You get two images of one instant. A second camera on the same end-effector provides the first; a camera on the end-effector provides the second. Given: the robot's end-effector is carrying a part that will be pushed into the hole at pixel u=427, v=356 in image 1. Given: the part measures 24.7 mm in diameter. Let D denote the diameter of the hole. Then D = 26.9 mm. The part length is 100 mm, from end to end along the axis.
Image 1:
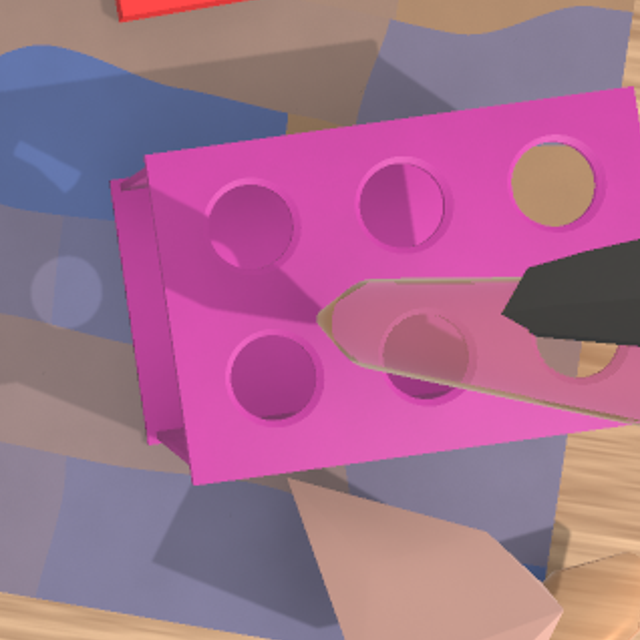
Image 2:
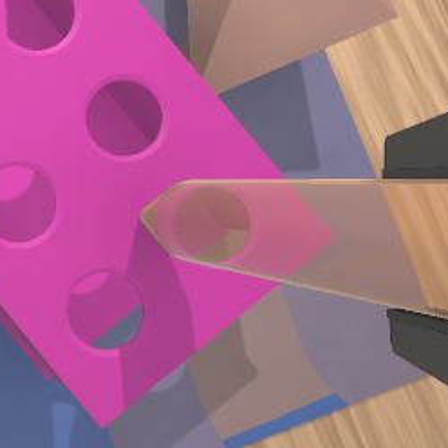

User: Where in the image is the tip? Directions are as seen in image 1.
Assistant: [326, 319]

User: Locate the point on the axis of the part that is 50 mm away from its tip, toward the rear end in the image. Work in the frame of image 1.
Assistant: [465, 332]

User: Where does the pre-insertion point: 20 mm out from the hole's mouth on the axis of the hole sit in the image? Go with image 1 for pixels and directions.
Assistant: [484, 366]

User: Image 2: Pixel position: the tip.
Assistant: [149, 216]

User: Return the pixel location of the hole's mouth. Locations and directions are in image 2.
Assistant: [125, 117]

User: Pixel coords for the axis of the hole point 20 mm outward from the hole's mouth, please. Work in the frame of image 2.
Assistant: [161, 109]

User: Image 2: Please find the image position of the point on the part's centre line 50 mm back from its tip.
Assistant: [272, 229]

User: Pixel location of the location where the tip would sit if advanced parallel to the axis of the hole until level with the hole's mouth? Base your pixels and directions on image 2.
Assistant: [145, 215]

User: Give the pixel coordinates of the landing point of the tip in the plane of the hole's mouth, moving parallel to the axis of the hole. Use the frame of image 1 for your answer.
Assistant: [322, 318]

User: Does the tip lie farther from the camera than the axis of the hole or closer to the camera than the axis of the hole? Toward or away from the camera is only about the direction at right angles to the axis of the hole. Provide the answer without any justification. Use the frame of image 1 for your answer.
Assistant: Closer

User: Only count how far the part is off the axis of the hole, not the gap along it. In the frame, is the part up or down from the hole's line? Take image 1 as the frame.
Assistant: It's up from the line in the frame.

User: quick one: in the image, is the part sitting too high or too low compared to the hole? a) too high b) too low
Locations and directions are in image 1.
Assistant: a
